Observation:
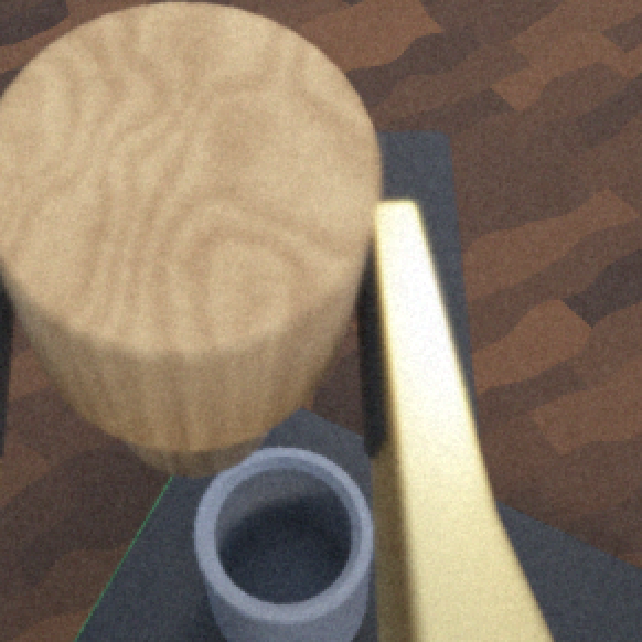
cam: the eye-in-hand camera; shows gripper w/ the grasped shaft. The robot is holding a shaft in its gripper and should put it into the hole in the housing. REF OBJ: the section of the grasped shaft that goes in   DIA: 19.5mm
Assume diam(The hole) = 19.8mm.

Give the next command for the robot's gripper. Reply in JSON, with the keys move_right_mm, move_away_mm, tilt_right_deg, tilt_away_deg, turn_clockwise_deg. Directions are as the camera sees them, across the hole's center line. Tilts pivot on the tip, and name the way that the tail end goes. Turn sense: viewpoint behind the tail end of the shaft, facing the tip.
{"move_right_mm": 8.3, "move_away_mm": -5.2, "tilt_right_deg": -3, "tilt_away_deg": 8, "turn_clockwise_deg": 0}
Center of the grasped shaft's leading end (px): (194, 394)
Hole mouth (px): (282, 531)
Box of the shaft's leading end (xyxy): [111, 316, 276, 476]
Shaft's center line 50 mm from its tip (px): (181, 204)
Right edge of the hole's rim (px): (351, 519)
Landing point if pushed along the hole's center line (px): (219, 505)
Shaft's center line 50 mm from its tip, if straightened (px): (137, 140)
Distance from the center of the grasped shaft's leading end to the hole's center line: 10 mm
